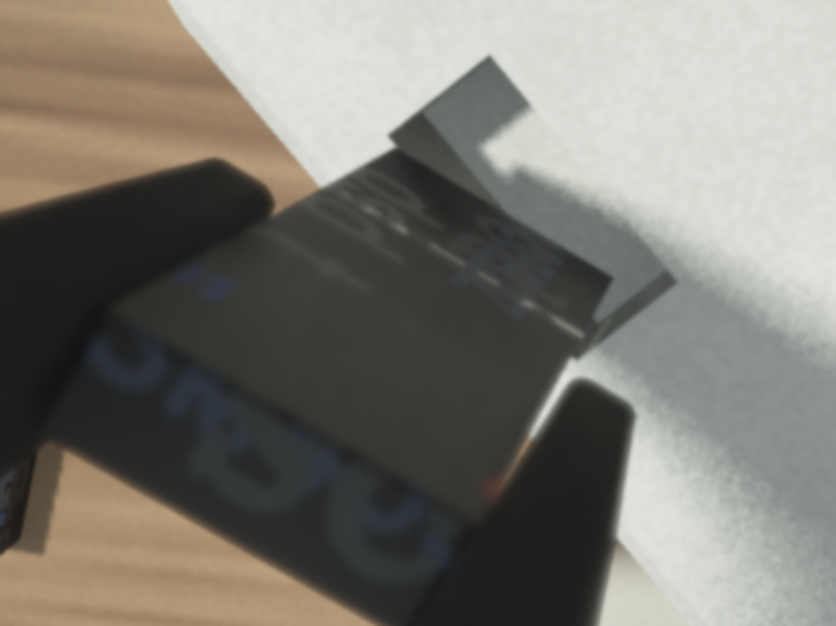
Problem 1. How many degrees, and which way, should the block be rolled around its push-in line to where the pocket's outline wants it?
20° clockwise.

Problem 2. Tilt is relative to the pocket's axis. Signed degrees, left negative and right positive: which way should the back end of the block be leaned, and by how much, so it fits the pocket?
-2°

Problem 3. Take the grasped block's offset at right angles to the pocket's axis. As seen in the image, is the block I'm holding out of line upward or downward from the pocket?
downward

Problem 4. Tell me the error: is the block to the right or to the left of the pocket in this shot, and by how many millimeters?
To the left, 3.1 millimeters

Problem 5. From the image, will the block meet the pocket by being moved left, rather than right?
No

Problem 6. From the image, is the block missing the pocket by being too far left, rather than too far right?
Yes

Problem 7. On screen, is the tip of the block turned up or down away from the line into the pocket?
down
